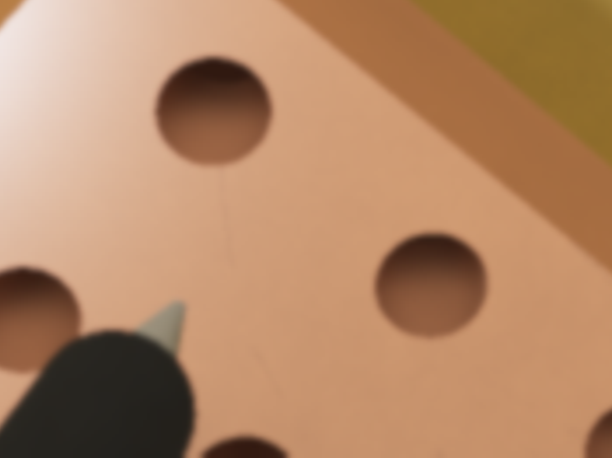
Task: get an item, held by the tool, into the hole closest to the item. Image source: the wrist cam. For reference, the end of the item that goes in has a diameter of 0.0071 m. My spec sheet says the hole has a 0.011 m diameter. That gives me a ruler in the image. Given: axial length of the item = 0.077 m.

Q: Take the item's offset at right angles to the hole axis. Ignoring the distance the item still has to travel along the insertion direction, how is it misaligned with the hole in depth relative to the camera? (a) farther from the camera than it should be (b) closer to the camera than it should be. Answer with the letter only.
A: a
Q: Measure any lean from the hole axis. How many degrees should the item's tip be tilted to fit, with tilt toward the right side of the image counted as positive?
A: -8°
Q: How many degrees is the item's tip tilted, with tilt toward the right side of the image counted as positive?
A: 8°
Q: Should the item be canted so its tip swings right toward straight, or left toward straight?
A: Left
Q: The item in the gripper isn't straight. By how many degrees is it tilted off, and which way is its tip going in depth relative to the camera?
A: 9°, tip away from the camera
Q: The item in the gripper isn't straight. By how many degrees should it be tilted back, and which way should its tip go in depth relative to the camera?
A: 9°, tip toward the camera
